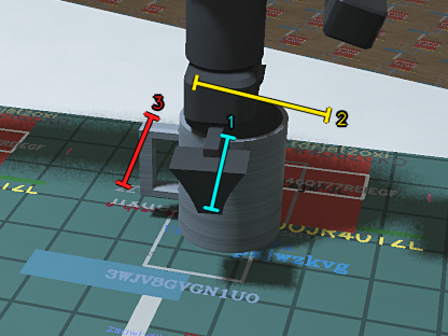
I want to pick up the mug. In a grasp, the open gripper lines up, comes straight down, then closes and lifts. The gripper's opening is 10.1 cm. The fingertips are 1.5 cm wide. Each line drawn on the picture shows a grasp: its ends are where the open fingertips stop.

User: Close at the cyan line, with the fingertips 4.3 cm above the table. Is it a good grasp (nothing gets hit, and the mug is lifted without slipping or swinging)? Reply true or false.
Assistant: true
